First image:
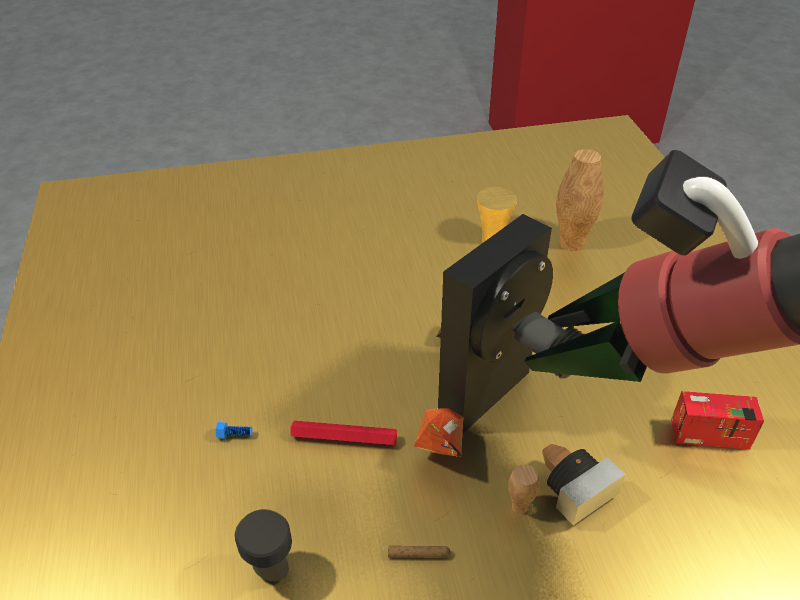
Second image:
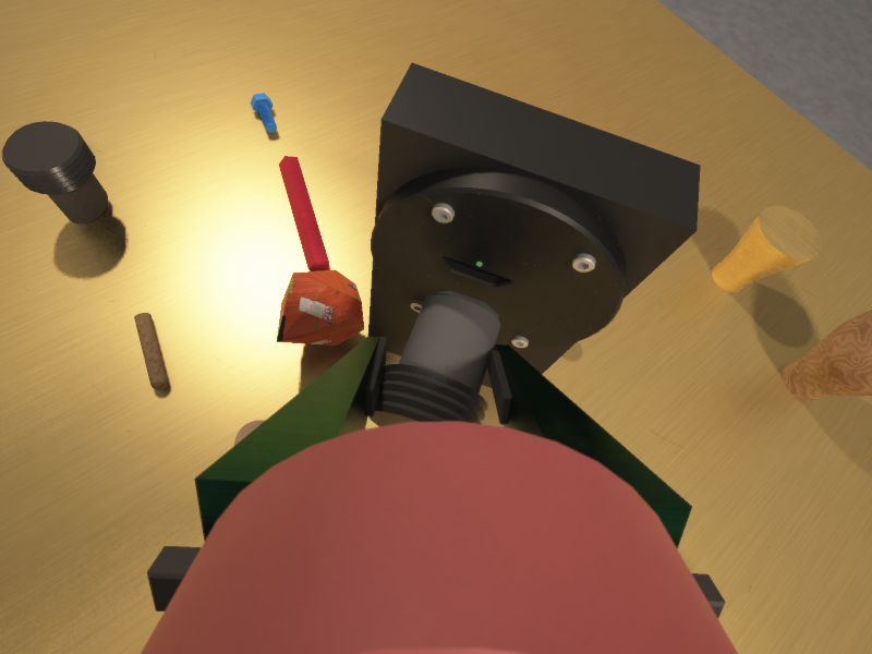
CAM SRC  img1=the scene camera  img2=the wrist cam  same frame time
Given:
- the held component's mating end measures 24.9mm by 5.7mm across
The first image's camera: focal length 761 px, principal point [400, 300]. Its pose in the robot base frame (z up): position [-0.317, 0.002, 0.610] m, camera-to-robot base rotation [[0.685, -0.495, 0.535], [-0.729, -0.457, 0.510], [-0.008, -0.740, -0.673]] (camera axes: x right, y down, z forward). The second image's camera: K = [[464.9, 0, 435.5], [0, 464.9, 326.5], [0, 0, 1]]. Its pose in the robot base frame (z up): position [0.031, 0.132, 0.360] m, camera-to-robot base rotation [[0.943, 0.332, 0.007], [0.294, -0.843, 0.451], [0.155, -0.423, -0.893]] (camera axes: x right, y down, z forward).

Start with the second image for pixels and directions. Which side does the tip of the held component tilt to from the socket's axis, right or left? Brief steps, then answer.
Tip at [467, 298]
30 mm back along its center line: [440, 372]
If it were straight, that would be at [443, 372]
The difference has a component of 3.2 px left
At about 3.02 px/mm, that's 3.2 / 3.02 = 1.1 mm
Its tail end leans asin(1.1 / 30) = 2° that way, so its tip points right
=> Right
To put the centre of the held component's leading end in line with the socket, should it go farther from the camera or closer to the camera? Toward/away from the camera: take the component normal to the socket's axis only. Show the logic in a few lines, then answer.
The second image: tip at [467, 298], socket at [474, 273]
The first image: tip at [519, 321], socket at [514, 310]
Let g be the gap along the axis, d the offset away from the second image's camera, and s the offset to the right in the second image
s ≈ 0.3 mm
In the second image it looks 9.3 mm out along the axis: 0.82 g + 0.57 d = 9.3
In the first image it looks 5.2 mm across the axis (down is positive): 0.63 d - 0.77 s = 5.2
Solving: g = 5.3 mm, d = 8.6 mm
=> Closer
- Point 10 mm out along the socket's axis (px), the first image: [525, 316]
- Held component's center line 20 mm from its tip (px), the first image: [540, 335]
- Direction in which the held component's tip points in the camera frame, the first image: [-0.70, -0.50, 0.50]
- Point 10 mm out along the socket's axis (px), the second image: [467, 297]
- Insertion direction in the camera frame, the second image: [0.29, -0.84, 0.45]
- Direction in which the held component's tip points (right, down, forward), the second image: [0.33, -0.85, 0.42]
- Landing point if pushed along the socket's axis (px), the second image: [471, 286]
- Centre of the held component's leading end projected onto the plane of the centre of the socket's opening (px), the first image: [513, 318]
